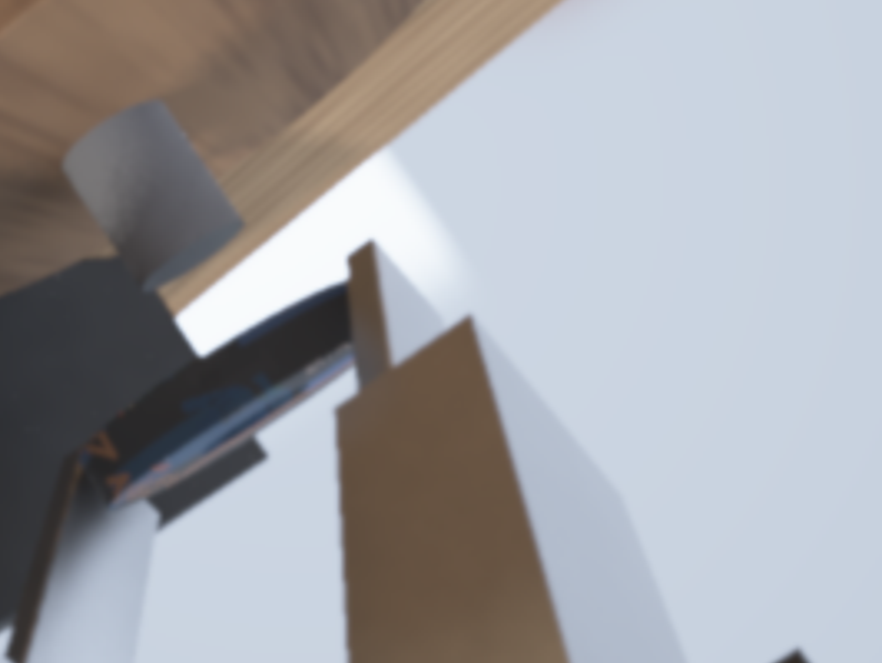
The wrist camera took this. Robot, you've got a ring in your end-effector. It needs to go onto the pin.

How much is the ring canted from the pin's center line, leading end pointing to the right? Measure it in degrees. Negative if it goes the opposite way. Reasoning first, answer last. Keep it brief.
Leading end at (223, 371)
10 mm back along its center line: (266, 438)
If it were straight, that would be at (268, 437)
The difference has a component of 1.6 px to the left
At about 8.04 px/mm, that's 1.6 / 8.04 = 0.2 mm
Its rear end leans asin(0.2 / 10) = 1° that way, so its leading end points to the right
Final answer: 1
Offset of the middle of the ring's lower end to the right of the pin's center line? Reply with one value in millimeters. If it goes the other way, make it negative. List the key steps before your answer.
Leading end at (223, 371), pin at (193, 256)
Gap along the axis ≈ 14.3 mm
Pushed straight on, it lands at (160, 278)
Its miss has a component of 39.4 px to the left
Scale that way ≈ 7.85 px/mm
Offset = 39.4 / 7.85 = 5.0 mm
Final answer: -5.0
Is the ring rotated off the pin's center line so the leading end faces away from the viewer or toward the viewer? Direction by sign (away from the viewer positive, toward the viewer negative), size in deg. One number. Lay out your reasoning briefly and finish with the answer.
If it were straight, the ring would be seen about 85° from end-on
It's seen about 82° from end-on
Its rear end leans 85 - 82 = 3° toward the viewer, so its leading end points away from the viewer
Final answer: 3
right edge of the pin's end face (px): (244, 222)
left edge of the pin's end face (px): (142, 291)
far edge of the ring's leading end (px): (236, 386)
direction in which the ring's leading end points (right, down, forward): [-0.55, -0.81, 0.23]
